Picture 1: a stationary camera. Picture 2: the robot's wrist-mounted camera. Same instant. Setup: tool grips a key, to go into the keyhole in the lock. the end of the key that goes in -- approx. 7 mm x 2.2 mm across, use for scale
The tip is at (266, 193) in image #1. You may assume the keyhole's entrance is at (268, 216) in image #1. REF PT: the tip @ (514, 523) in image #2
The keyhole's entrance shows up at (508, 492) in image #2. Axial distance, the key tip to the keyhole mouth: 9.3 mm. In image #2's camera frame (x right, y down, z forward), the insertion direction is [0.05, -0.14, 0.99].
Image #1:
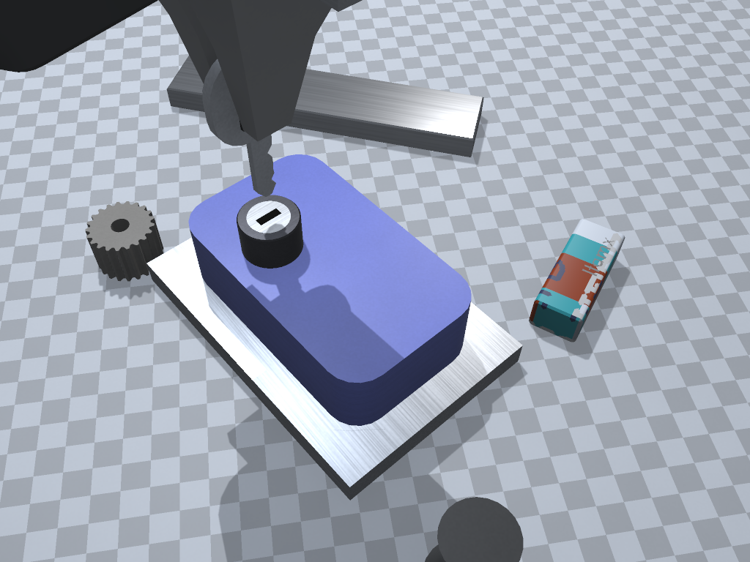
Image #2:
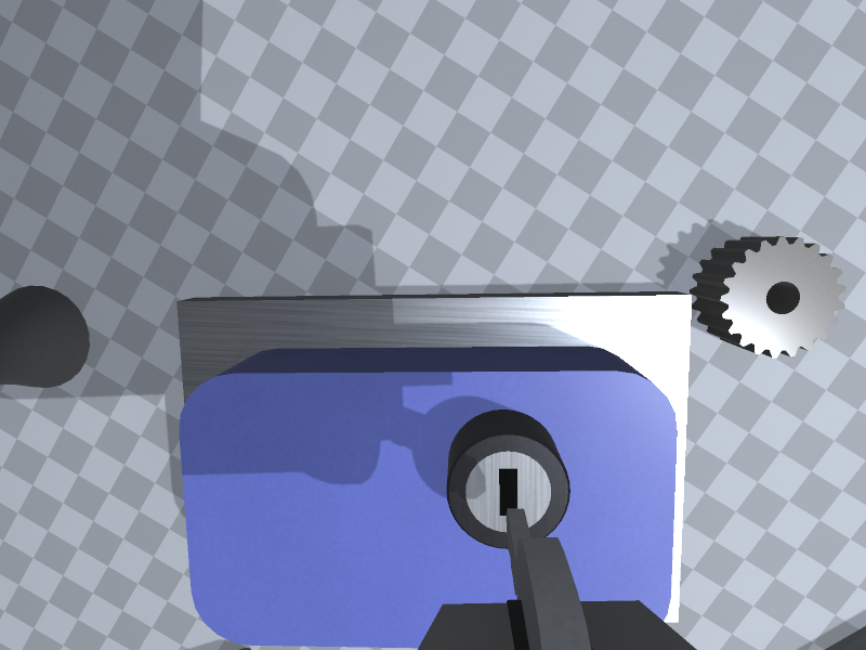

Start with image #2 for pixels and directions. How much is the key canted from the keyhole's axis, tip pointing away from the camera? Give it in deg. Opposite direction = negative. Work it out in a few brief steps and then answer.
If it were straight, the key would be seen about 26° from end-on
It's seen about 26° from end-on
Its back end leans 26 - 26 = 0°
So: 0
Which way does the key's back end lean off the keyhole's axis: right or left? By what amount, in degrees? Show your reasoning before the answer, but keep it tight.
Tip at (514, 523)
20 mm back along its center line: (531, 609)
If it were straight, that would be at (529, 609)
The difference has a component of 1.1 px right
At about 9.44 px/mm, that's 1.1 / 9.44 = 0.1 mm
Its back end leans asin(0.1 / 20) = 0° that way
So: 0°
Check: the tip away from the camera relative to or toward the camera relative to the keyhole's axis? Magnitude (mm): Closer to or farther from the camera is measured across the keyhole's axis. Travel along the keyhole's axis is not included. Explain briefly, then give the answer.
Image #2: tip at (514, 523), keyhole at (508, 492)
Image #1: tip at (266, 193), keyhole at (268, 216)
Let g be the gap along the axis, d the offset away from image #2's camera, and s the offset to the right in image #2
s ≈ 0.1 mm
In image #2 it looks 4.2 mm out along the axis: 0.4 g + 0.92 d = 4.2
In image #1 it looks 6.7 mm out along the axis: 0.69 g + 0.47 d + 0.55 s = 6.7
Solving: g = 9.3 mm, d = 0.5 mm
So: 0.5 mm away
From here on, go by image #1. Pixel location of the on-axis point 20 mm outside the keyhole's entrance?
(261, 166)
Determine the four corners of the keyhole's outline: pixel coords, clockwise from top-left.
(255, 220), (276, 208), (281, 213), (261, 225)
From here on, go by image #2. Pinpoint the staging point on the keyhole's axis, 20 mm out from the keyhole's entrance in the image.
(520, 559)
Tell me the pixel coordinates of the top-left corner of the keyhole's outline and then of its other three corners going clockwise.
(499, 468), (517, 468), (517, 515), (499, 515)
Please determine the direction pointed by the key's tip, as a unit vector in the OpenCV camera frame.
[0.04, -0.14, 0.99]
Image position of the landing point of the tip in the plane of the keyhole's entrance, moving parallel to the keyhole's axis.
(509, 495)
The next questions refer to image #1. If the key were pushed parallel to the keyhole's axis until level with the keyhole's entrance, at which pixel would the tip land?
(269, 215)
